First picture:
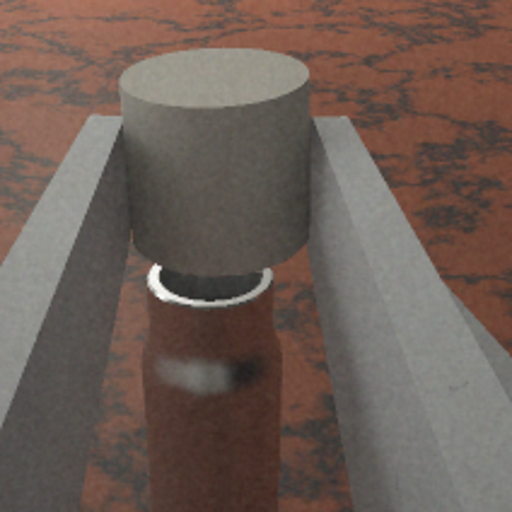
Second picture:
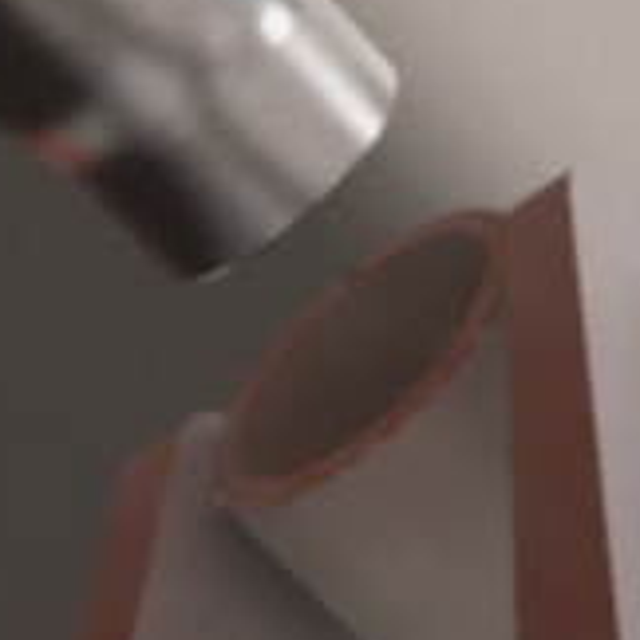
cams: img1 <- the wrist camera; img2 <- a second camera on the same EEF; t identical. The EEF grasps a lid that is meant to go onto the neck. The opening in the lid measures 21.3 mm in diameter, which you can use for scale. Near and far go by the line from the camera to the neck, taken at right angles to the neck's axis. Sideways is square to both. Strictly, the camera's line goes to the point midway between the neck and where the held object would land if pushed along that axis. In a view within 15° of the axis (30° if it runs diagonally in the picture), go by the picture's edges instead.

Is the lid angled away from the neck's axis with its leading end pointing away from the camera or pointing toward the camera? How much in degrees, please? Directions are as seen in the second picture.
away, 2°
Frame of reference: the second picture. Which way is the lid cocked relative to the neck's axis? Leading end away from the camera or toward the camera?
away
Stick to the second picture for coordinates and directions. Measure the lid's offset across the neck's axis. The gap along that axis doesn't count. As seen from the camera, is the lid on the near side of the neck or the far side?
near
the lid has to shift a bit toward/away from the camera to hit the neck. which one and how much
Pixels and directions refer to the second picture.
away, 5.2 mm
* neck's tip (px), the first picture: (210,275)
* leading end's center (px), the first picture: (221,232)
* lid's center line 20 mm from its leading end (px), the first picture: (215,104)
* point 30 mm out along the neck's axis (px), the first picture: (207,94)
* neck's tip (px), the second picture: (279,173)
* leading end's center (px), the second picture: (359,350)
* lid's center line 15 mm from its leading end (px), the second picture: (507,502)
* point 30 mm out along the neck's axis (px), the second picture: (557,474)
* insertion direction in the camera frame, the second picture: [-0.61, -0.72, -0.33]
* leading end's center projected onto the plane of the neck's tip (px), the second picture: (251,235)
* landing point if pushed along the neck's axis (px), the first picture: (221,295)
